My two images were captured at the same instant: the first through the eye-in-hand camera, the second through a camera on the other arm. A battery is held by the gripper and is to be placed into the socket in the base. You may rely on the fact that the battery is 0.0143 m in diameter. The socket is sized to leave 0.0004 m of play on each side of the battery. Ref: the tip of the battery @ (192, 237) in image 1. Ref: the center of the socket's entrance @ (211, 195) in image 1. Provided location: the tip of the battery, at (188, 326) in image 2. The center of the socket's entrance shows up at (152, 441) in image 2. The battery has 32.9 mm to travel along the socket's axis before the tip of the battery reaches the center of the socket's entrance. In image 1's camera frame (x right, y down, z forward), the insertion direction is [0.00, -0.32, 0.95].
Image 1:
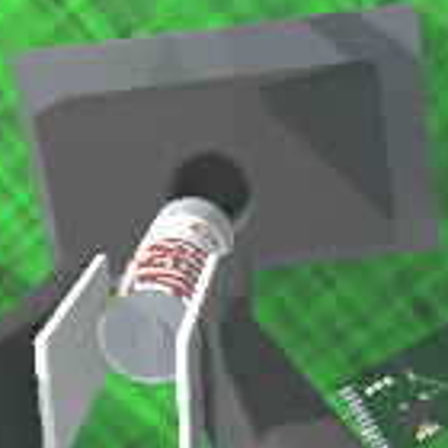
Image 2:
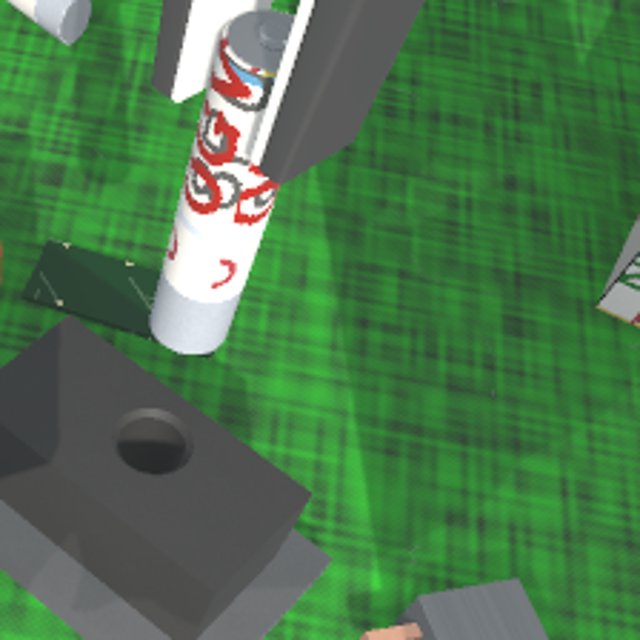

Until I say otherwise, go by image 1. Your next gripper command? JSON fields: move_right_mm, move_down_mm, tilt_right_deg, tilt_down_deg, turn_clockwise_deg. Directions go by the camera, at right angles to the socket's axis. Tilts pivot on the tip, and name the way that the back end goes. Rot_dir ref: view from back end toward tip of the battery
{"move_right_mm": 0.0, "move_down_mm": 0.1, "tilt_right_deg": 0, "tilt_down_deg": 0, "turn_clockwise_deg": 0}
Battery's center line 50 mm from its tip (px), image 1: (150, 334)
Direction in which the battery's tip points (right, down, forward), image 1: [-0.01, -0.32, 0.95]
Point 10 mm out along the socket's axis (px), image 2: (162, 410)
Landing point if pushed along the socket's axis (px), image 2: (152, 441)
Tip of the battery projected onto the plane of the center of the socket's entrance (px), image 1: (211, 195)
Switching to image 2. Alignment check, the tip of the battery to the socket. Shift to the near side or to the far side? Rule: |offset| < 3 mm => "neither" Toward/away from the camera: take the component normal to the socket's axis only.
neither
